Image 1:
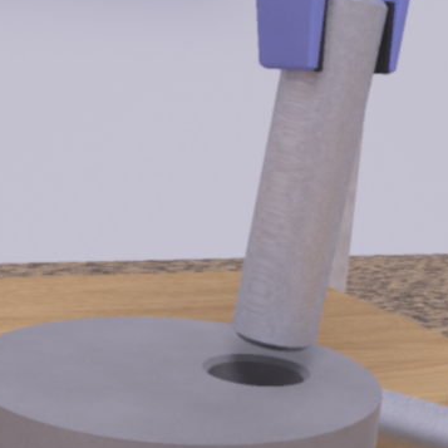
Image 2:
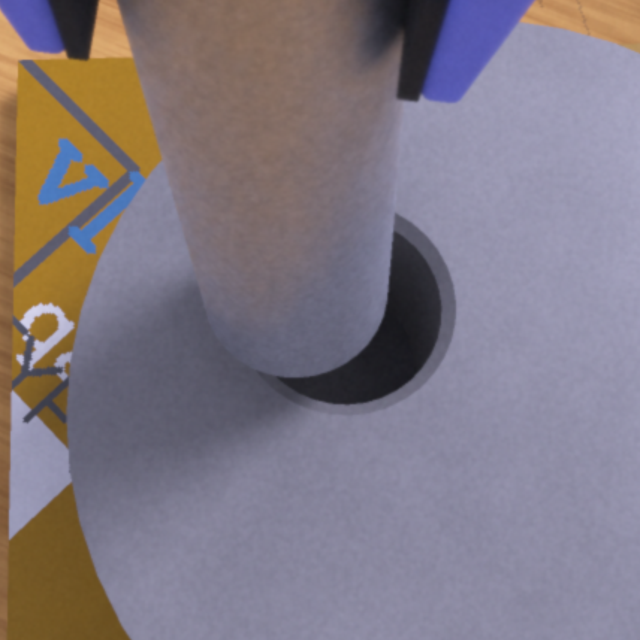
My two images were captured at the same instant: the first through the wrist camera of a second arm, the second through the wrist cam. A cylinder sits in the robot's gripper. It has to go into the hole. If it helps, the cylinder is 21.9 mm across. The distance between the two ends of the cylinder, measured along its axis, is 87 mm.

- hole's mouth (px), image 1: (256, 369)
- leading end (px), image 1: (272, 339)
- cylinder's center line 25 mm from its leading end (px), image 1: (291, 246)
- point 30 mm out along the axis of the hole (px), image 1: (266, 253)
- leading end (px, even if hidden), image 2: (295, 295)
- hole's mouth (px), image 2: (344, 306)
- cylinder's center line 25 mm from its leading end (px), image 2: (287, 212)
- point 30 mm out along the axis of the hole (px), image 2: (359, 235)
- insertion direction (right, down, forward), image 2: [0.01, 0.23, 0.97]
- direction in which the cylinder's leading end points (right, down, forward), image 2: [0.06, 0.32, 0.95]
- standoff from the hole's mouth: 7 mm
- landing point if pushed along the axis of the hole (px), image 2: (294, 309)
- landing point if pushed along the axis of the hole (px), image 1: (269, 364)
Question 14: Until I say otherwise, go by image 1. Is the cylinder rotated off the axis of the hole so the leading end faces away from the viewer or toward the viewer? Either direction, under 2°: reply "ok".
ok
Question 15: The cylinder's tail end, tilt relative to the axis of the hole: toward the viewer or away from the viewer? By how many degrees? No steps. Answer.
toward, 1°
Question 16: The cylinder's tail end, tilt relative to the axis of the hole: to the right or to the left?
right
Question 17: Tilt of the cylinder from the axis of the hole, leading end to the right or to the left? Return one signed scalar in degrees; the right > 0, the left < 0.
-6
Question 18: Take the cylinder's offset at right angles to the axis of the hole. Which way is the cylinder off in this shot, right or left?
It's off to the right.
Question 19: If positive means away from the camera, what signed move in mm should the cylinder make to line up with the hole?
-5 mm
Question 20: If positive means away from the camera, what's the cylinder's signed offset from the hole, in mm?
+5 mm
